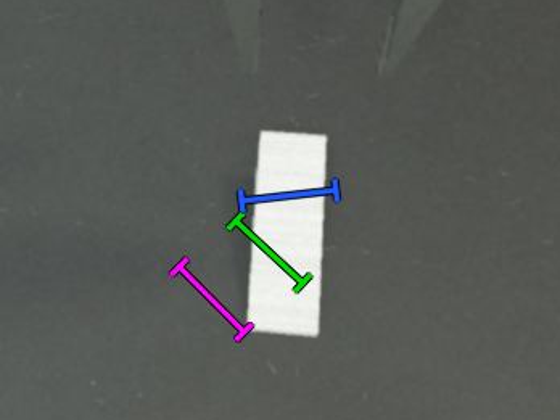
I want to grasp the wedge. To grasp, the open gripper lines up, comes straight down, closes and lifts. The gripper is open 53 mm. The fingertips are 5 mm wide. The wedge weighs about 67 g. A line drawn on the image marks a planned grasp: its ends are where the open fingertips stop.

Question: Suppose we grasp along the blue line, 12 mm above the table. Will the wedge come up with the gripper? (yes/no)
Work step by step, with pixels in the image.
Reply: Open fingertips: [241, 200] and [335, 190]
Way in: clear.
The fingers overlap it by 17 mm from their tips.
Width at the pads: 37 mm
Once gripped, the pads press on it about 15° from head-on.
Weight: about 67 g
Center of mass: [287, 214], 15 mm horizontally from the middle of where it's gripped
The pads can hold that.
Answer: yes
